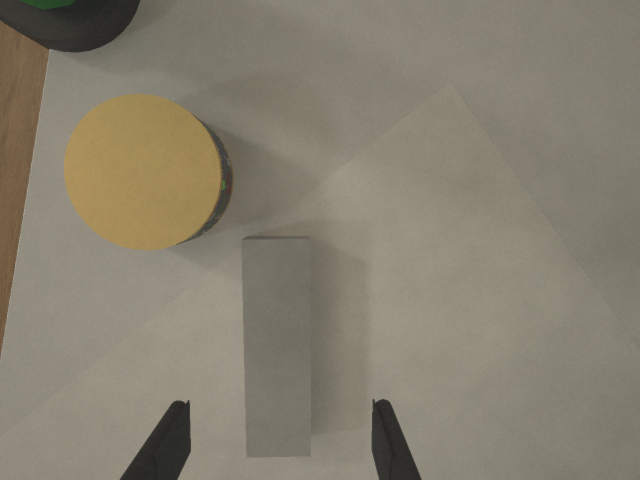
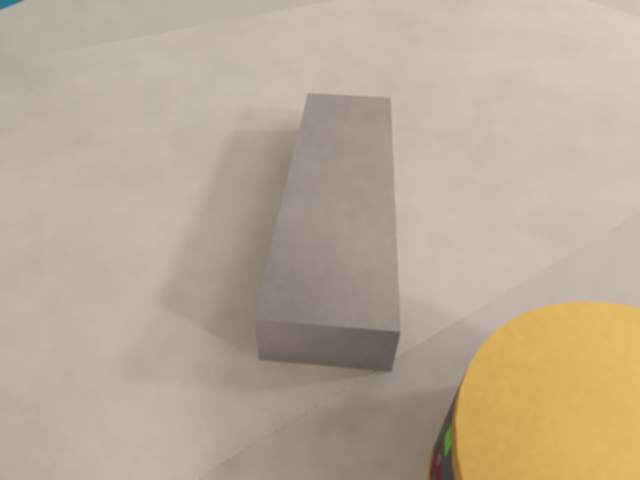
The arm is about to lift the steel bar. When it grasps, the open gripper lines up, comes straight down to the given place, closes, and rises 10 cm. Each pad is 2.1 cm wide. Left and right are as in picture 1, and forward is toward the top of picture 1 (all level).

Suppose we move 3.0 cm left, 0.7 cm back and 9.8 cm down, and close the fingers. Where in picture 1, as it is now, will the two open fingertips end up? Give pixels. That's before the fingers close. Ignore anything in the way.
(193, 344) and (300, 343)

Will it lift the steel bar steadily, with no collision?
No.

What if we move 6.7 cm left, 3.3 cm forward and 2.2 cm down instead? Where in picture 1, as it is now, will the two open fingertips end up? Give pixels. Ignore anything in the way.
(45, 324) and (210, 324)

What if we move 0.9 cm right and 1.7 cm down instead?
(223, 400) and (384, 399)

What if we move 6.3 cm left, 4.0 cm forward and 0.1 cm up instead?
(10, 326) and (203, 326)

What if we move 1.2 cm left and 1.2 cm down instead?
(171, 409) and (339, 407)
